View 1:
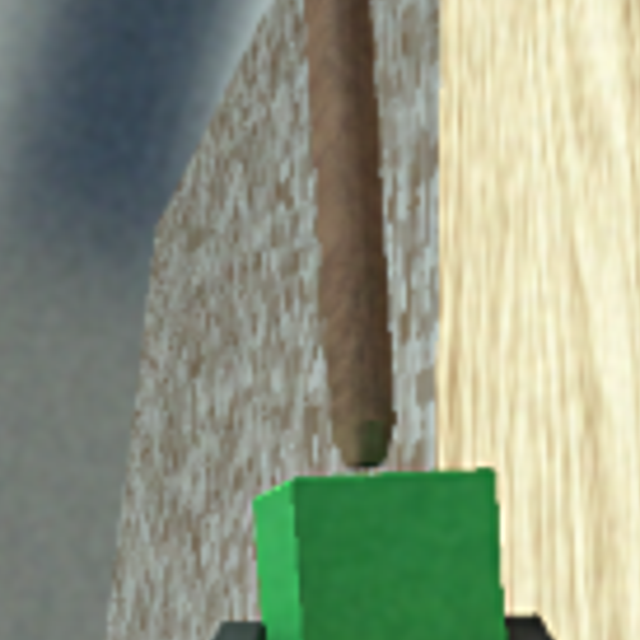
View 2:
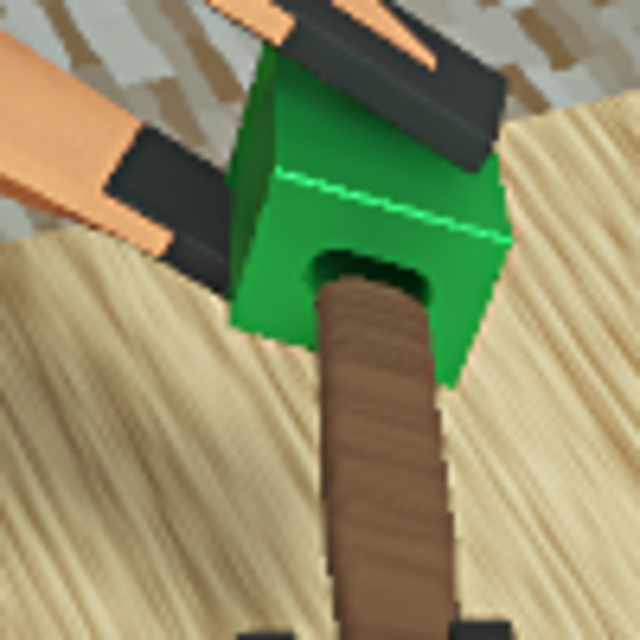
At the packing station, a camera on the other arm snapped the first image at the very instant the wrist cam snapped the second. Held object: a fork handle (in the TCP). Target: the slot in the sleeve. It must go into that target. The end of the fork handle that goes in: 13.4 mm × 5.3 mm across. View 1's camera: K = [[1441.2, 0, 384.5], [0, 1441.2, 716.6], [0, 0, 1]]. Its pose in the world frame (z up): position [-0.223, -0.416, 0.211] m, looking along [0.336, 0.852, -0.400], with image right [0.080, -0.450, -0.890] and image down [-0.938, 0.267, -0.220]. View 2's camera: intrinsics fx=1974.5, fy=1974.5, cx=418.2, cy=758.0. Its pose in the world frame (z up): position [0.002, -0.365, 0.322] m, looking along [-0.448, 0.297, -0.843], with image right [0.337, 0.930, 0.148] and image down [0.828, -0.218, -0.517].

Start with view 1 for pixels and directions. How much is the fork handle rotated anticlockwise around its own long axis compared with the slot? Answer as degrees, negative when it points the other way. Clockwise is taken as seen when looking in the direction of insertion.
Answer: 0

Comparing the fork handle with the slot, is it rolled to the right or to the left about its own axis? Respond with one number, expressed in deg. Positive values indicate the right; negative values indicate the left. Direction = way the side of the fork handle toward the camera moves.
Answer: 0

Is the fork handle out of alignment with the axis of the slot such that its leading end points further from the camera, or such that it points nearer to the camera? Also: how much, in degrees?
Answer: 0 deg
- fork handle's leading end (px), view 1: [365, 466]
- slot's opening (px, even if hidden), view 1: [365, 483]
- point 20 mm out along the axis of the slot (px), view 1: [352, 290]
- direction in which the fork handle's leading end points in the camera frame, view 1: [0.06, 0.99, 0.09]
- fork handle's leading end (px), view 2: [371, 295]
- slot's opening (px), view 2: [369, 286]
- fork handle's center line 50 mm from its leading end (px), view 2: [390, 542]
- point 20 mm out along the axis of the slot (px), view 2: [374, 372]
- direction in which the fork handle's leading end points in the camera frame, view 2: [-0.06, -0.65, 0.76]
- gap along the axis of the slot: 2 mm
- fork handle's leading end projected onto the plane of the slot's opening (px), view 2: [370, 288]
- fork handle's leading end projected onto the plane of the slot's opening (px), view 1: [366, 483]
